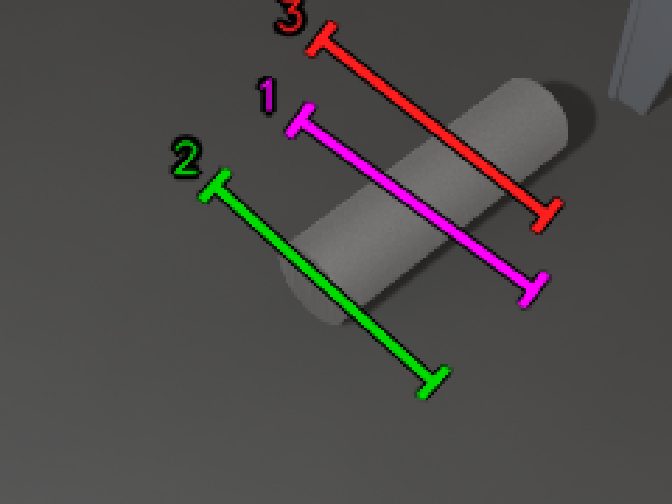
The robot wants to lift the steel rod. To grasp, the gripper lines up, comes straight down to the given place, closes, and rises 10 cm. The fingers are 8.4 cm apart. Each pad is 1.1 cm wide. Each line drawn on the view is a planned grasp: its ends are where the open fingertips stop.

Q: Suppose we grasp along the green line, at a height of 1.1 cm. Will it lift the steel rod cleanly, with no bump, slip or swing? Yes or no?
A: Yes
